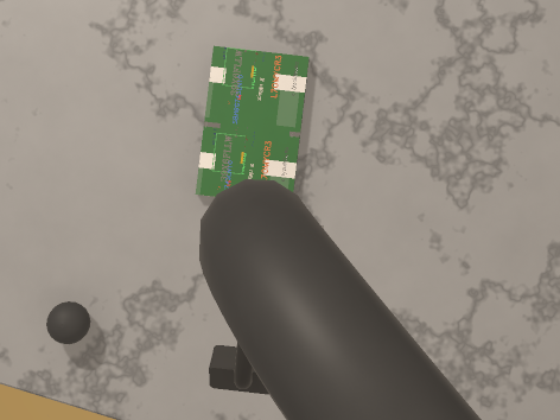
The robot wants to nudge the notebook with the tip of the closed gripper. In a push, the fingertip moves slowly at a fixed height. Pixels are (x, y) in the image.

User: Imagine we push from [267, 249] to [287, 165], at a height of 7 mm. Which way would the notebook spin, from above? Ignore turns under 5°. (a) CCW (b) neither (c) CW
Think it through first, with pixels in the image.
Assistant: In the image, it goes mostly up.
The center of mass is at [252, 125].
The push's line passes right of the center of mass.
Pushing up, right of the center of mass, turns it counterclockwise.
Answer: a
